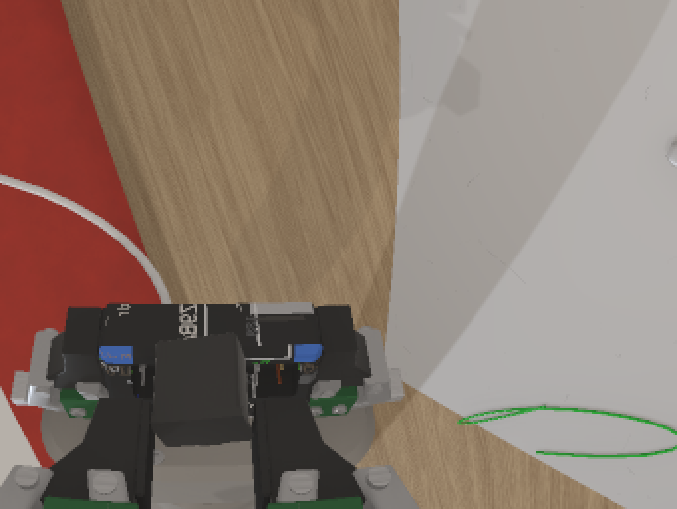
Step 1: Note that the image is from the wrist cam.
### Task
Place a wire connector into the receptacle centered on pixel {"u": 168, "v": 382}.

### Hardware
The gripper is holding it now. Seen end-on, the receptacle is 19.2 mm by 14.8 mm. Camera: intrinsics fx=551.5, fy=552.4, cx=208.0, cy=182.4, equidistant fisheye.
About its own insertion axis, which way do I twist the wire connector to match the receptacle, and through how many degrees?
Clockwise, through 13 degrees.

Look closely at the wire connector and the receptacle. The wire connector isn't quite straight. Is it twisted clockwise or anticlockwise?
anticlockwise

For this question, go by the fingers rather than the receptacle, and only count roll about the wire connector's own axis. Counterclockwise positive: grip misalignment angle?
+13°

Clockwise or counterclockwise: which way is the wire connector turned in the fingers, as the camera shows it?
counterclockwise

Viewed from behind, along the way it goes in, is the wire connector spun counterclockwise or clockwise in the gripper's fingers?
counterclockwise

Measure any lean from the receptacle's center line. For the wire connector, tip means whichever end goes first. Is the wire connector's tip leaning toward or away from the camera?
It's leaning toward the camera.

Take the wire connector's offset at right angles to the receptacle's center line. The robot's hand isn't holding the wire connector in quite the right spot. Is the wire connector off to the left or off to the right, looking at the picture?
It's off to the right.

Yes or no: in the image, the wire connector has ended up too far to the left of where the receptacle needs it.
No

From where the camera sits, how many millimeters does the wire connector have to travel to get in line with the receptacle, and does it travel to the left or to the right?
8.0 mm, to the left

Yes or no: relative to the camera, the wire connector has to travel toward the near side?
No

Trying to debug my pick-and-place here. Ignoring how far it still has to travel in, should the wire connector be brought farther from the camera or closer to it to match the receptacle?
Farther
